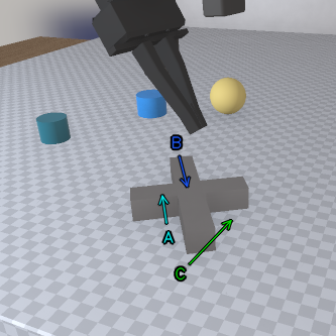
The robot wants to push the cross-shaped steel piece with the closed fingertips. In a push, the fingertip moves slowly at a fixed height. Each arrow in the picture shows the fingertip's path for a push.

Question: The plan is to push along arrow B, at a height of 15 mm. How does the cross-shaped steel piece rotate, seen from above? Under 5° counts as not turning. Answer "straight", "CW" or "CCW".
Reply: straight
